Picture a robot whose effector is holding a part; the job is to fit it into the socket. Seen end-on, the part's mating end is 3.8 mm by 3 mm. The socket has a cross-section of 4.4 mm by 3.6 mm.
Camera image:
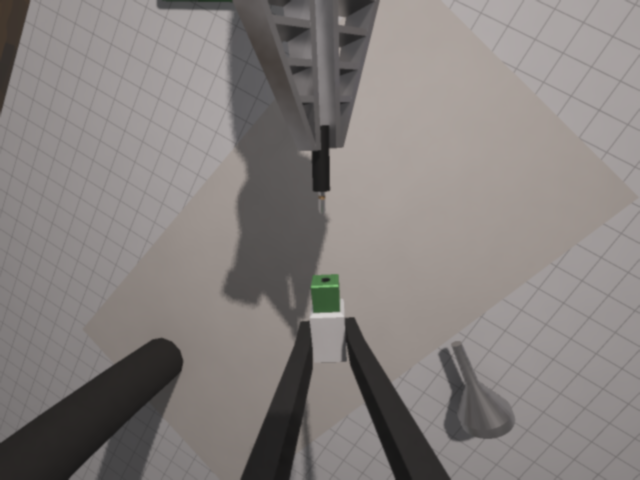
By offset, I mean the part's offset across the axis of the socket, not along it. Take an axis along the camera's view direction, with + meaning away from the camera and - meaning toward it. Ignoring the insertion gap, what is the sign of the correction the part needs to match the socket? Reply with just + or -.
-

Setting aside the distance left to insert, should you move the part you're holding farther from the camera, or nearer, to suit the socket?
Nearer

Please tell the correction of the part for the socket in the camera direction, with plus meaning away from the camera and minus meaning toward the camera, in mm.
-30.6 mm

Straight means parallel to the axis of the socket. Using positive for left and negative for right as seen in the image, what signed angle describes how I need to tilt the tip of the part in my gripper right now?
-3°

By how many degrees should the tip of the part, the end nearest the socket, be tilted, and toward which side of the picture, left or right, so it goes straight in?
3° to the right

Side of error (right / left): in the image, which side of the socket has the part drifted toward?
Right

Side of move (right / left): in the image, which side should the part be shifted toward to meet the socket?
Left
